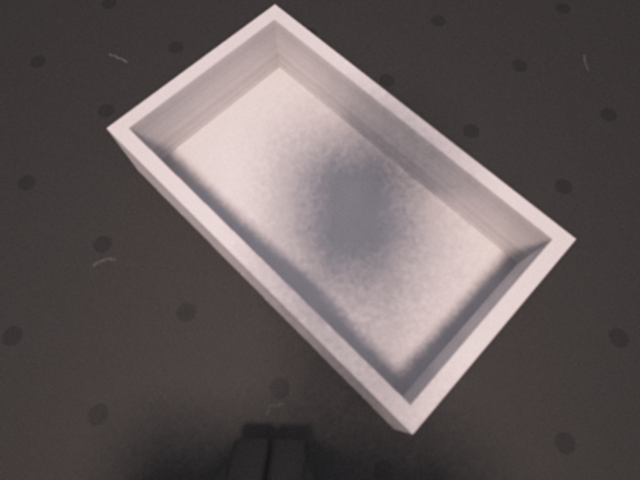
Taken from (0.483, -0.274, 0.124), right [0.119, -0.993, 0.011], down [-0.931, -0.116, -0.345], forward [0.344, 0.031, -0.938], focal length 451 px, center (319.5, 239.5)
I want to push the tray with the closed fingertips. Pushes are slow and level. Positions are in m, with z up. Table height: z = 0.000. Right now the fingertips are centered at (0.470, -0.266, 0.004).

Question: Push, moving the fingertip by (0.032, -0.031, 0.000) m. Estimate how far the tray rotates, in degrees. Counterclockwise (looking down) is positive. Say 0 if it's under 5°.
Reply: 19
